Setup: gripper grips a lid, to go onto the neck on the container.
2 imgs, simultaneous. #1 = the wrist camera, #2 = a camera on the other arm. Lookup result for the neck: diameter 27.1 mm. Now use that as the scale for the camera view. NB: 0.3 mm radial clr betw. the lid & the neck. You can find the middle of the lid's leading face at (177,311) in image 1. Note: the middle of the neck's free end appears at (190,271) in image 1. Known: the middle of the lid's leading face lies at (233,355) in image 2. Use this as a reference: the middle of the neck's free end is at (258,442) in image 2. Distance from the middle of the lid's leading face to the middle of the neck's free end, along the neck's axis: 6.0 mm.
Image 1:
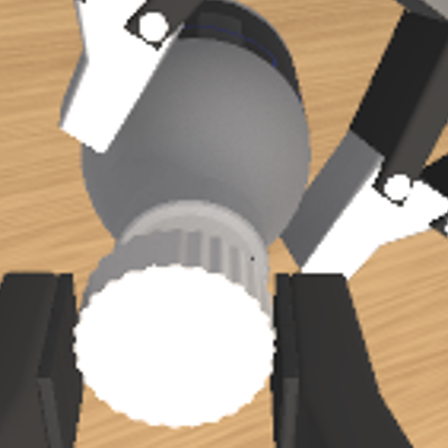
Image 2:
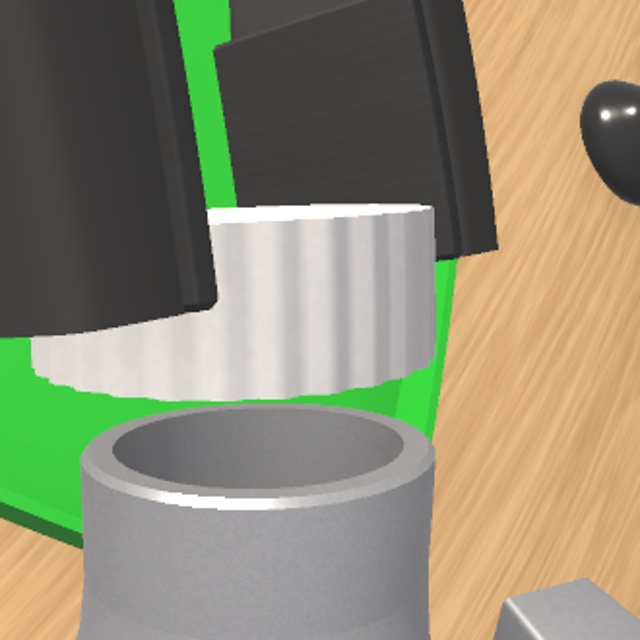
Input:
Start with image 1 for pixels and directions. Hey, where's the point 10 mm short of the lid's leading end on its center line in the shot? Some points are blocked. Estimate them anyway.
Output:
(175,346)

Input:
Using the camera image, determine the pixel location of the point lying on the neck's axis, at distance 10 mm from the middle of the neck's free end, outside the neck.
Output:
(188,304)

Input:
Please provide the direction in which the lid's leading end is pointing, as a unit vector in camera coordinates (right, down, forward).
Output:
[0.00, -0.52, 0.85]

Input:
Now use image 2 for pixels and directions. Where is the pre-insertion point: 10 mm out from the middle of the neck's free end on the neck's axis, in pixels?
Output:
(256,311)

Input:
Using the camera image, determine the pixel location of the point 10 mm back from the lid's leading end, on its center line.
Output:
(229,228)

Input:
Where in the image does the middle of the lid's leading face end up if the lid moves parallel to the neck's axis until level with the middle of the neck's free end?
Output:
(234,429)

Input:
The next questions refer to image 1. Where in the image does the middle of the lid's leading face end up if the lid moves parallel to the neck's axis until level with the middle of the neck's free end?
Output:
(178,291)

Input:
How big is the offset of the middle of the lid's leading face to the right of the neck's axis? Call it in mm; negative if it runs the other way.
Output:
-1.8

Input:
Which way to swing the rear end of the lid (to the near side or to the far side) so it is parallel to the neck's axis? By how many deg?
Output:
0 deg

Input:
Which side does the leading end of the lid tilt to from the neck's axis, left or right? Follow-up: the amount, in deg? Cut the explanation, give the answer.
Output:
0 deg

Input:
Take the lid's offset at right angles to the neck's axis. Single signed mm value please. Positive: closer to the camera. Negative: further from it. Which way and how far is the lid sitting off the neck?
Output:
-4.2

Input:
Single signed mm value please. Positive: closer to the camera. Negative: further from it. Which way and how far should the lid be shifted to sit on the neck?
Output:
4.2
